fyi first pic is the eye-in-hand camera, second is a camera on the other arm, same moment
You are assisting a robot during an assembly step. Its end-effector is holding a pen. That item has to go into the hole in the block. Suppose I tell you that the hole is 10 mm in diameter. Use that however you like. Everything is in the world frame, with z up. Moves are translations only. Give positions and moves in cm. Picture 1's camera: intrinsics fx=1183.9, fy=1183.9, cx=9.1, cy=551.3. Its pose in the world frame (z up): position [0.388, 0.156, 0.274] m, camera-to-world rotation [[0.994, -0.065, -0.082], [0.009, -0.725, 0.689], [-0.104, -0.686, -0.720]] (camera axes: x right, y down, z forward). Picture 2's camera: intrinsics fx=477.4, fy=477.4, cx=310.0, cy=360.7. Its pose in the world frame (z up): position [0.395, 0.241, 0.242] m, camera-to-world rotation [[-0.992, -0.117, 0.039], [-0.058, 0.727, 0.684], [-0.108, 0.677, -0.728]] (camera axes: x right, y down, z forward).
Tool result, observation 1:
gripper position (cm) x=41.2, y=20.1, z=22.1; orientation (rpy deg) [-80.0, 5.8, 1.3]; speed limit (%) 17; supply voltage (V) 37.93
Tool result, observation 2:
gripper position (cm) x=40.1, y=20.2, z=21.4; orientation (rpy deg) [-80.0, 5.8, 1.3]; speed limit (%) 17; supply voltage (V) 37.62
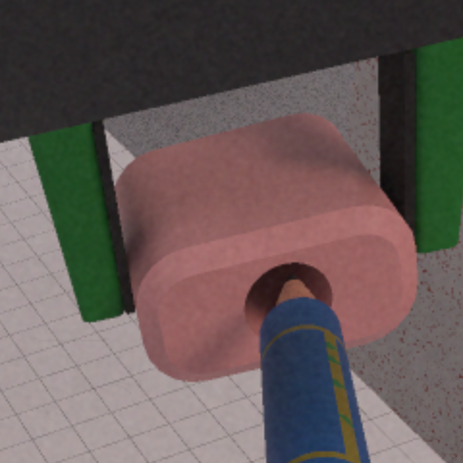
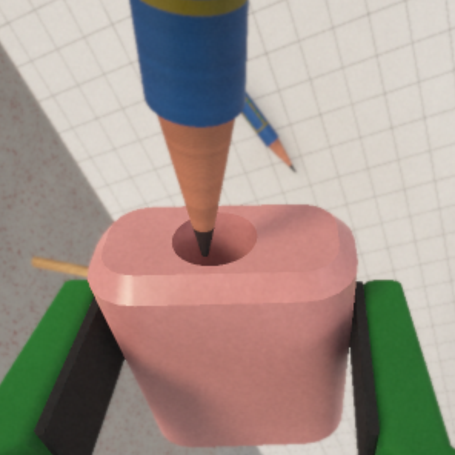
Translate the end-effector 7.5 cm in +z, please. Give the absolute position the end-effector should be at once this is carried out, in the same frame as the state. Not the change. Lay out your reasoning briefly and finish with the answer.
Now at x=40.1, y=20.2, z=21.4
Move by x=0.0, y=0.0, z=7.5
x: 40.1 + 0.0 = 40.1
y: 20.2 + 0.0 = 20.2
z: 21.4 + 7.5 = 28.9
Answer: x=40.1, y=20.2, z=28.9
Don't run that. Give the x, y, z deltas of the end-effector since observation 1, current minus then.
x=-1.1, y=0.1, z=-0.7
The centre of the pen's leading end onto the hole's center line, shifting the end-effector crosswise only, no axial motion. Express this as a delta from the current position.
x=0.0, y=-0.1, z=-0.4
